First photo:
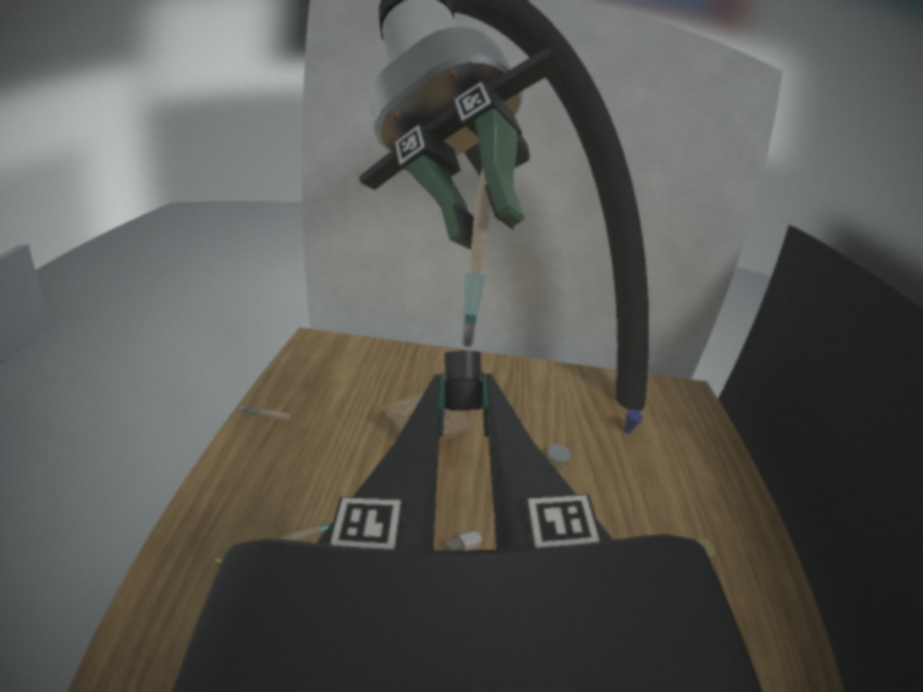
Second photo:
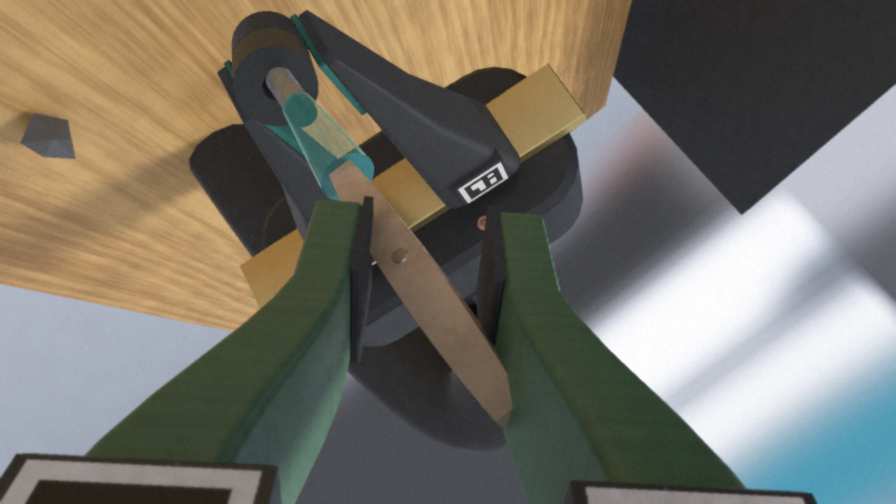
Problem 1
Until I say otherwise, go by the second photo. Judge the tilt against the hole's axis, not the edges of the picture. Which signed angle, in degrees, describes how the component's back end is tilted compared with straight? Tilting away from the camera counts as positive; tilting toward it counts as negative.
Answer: +12°

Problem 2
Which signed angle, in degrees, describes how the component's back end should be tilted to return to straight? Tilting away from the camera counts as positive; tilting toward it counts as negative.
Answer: -12°

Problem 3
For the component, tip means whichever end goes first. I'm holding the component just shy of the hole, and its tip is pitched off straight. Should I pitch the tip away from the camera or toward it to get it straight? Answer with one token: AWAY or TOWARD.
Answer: AWAY

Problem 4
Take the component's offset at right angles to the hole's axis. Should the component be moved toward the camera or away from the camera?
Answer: away from the camera

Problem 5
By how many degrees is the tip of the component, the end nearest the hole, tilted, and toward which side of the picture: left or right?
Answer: 14° to the left
